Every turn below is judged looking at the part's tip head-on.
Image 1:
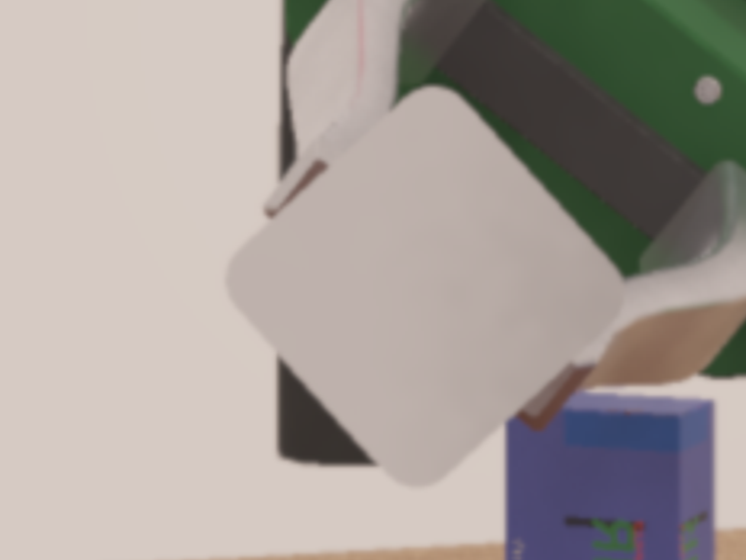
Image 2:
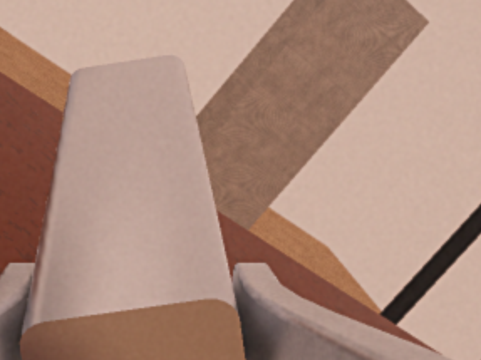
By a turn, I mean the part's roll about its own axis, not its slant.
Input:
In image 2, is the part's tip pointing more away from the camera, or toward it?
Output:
away
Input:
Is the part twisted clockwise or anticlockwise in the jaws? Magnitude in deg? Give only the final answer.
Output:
clockwise, 9 deg
